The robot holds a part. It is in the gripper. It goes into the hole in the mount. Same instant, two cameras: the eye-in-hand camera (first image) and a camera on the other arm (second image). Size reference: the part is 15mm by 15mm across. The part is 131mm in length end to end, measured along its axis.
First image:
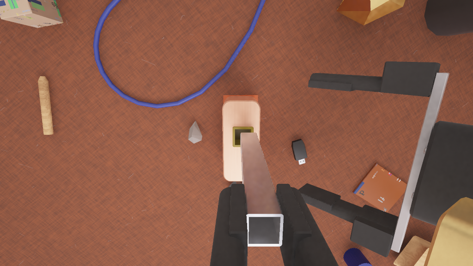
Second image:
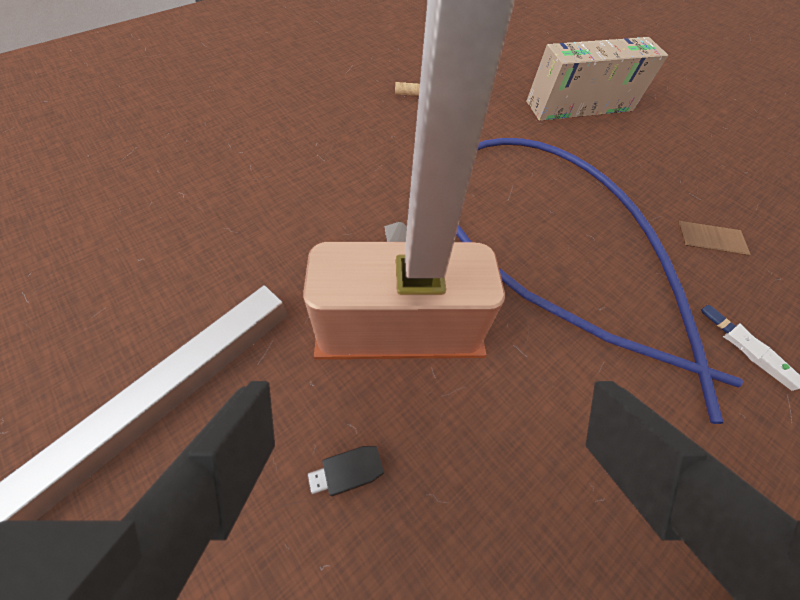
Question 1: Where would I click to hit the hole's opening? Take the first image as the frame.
(243, 137)

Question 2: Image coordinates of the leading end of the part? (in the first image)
(248, 140)

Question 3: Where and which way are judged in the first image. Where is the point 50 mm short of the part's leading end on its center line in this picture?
(251, 159)

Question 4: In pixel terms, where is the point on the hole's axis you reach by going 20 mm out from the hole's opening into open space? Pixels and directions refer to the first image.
(243, 143)

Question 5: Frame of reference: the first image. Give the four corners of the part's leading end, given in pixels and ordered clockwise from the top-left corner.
(240, 132), (256, 132), (256, 148), (240, 148)

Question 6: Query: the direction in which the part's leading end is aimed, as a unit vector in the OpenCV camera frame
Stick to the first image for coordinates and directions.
[0.00, -0.25, 0.97]

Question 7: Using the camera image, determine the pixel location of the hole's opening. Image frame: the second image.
(420, 272)

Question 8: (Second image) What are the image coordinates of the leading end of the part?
(424, 262)

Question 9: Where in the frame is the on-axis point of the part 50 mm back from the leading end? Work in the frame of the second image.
(444, 144)

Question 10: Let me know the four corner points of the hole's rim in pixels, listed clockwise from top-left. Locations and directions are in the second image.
(401, 257), (437, 257), (441, 287), (402, 287)

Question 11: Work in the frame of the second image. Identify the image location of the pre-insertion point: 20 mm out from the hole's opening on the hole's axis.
(425, 239)

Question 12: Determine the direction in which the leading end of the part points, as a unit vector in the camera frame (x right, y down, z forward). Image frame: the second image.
[-0.04, 0.55, 0.83]

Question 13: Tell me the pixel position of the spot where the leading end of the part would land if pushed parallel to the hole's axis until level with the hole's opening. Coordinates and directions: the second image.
(421, 281)

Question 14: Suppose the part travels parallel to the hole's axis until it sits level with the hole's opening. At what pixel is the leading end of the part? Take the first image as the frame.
(247, 137)

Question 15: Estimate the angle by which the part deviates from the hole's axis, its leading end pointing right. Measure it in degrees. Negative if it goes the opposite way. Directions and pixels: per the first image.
0

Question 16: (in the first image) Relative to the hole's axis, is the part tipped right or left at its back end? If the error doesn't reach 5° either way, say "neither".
neither

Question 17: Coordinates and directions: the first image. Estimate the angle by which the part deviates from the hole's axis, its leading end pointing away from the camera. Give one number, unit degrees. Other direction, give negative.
0

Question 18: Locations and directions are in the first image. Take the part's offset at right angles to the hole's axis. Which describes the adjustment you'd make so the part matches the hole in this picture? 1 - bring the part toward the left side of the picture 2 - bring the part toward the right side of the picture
1

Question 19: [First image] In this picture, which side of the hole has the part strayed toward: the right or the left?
It has strayed toward the right.

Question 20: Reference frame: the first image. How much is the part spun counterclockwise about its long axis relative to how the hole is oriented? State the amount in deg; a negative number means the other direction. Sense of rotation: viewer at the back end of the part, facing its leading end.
0
